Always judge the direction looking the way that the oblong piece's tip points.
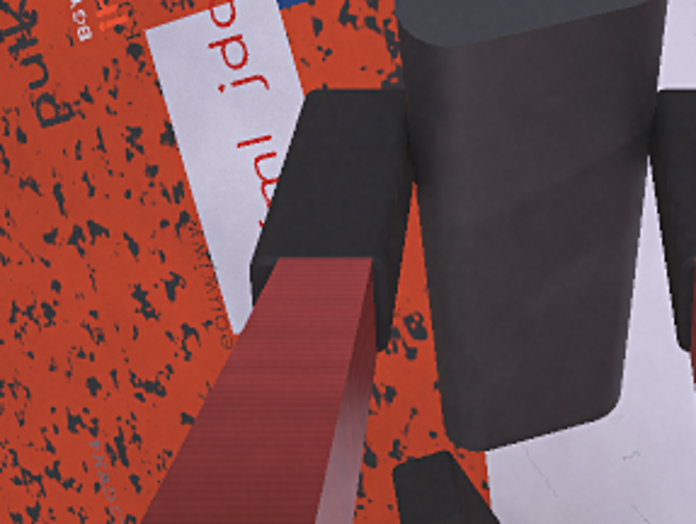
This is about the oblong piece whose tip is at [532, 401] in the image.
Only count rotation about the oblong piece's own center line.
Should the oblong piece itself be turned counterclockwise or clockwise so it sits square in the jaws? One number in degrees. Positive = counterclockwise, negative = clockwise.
-17
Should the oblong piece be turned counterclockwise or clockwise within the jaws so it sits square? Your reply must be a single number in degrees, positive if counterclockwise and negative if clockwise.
-17
